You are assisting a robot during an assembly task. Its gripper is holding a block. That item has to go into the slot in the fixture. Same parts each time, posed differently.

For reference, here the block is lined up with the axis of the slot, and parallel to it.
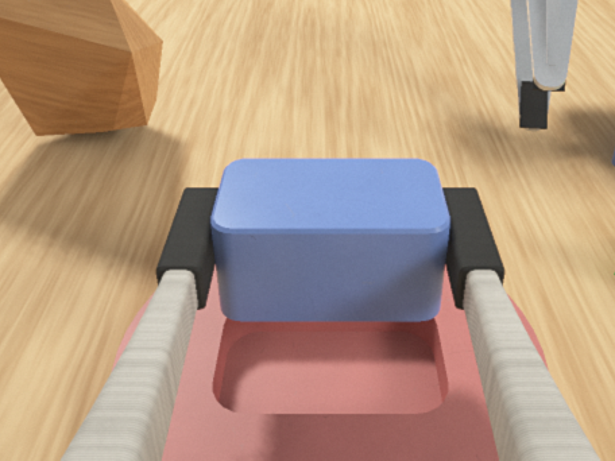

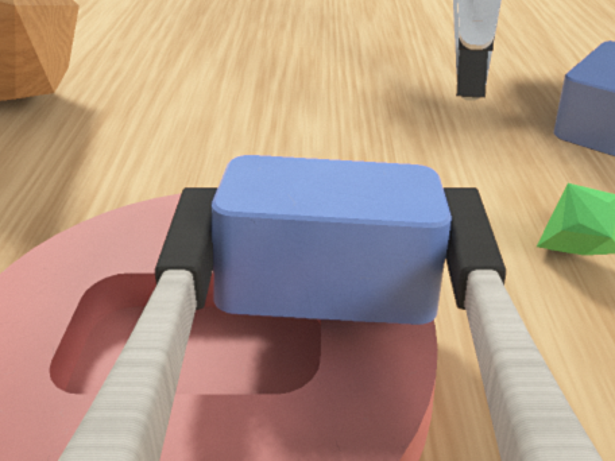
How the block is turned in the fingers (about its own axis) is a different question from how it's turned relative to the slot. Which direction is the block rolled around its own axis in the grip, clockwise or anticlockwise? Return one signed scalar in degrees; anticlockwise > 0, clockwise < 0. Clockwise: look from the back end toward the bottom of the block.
-1.5

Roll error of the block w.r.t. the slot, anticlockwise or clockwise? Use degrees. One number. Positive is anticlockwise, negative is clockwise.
-1.6

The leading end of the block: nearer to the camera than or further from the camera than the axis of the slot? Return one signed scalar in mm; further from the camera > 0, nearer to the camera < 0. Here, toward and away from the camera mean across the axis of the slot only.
+5

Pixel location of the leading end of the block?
[326, 281]

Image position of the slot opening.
[194, 327]

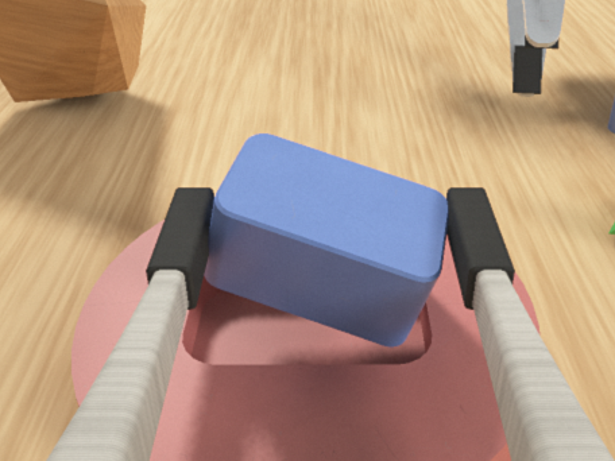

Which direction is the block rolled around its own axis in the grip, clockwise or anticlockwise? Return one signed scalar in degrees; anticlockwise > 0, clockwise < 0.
-13.9

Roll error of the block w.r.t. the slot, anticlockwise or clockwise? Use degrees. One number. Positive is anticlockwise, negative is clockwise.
-12.7

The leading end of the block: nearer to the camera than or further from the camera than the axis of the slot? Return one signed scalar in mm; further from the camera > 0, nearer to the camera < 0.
+3

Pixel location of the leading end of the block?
[315, 271]

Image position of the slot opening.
[308, 305]

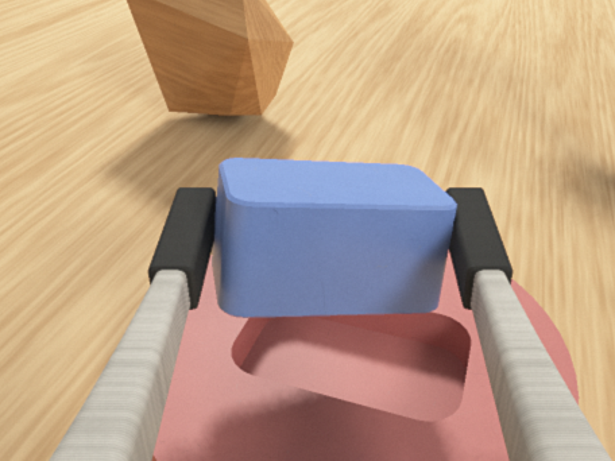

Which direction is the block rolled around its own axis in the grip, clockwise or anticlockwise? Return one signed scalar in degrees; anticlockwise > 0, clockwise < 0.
+13.8

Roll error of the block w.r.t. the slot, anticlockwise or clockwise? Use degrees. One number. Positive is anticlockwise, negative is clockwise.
+30.4

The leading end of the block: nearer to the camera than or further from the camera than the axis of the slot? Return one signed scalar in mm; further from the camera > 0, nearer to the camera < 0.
-6

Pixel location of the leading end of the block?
[322, 283]

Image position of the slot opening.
[353, 342]

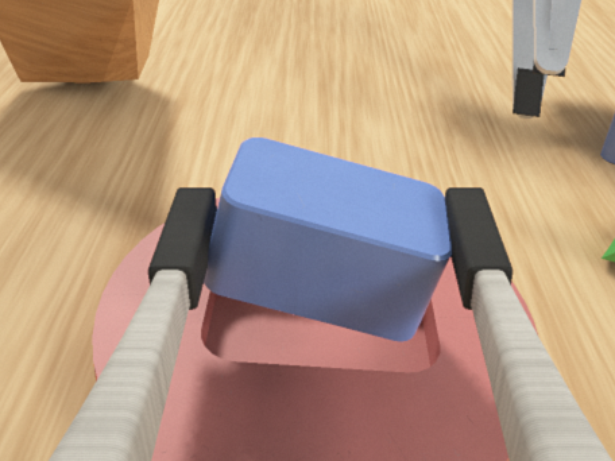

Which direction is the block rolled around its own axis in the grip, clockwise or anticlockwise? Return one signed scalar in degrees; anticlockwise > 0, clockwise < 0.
-5.3

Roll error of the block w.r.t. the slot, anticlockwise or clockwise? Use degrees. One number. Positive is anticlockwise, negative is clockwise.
-5.2

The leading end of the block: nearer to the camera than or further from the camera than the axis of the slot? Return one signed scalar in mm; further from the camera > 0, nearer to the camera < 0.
-3

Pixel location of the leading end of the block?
[313, 277]

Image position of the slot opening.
[322, 308]

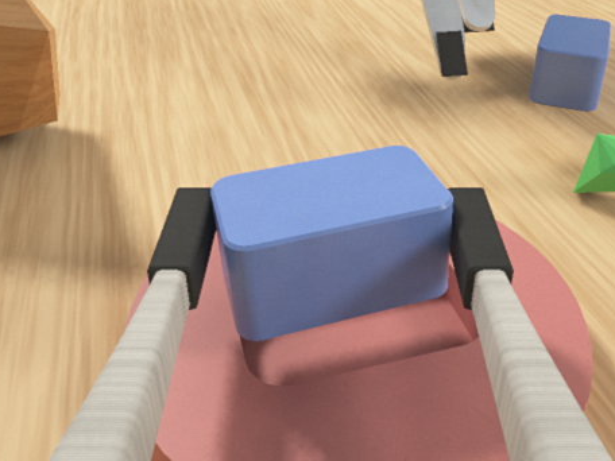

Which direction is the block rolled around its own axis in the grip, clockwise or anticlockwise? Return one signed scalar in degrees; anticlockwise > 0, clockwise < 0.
+16.6

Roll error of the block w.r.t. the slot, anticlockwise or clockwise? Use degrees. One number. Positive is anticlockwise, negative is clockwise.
+0.6

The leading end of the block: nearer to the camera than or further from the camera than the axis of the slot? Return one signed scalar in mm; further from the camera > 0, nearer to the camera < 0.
0

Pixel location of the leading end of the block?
[333, 279]

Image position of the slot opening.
[356, 307]

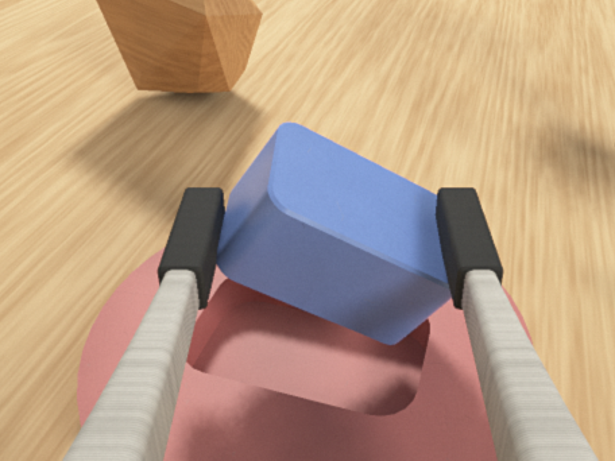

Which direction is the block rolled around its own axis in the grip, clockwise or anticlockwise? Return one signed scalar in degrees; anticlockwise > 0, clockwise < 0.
-3.1

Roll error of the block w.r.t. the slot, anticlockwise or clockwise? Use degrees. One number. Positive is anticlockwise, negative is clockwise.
+16.7

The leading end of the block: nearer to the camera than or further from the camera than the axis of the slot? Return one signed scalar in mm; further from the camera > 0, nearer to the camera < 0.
+4

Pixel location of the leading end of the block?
[314, 265]

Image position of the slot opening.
[308, 334]
